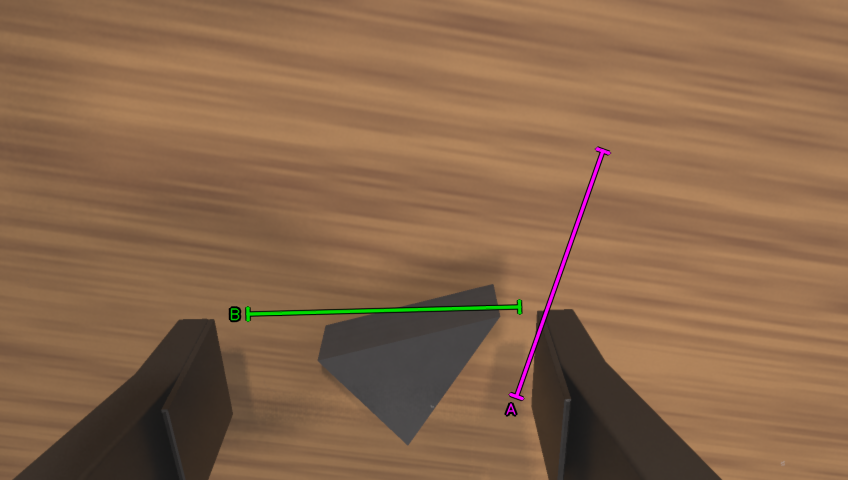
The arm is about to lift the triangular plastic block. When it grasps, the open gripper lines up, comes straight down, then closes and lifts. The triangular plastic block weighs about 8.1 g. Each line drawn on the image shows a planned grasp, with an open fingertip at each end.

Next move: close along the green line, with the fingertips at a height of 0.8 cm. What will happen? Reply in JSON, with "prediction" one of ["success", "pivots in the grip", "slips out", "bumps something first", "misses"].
{"prediction": "success"}
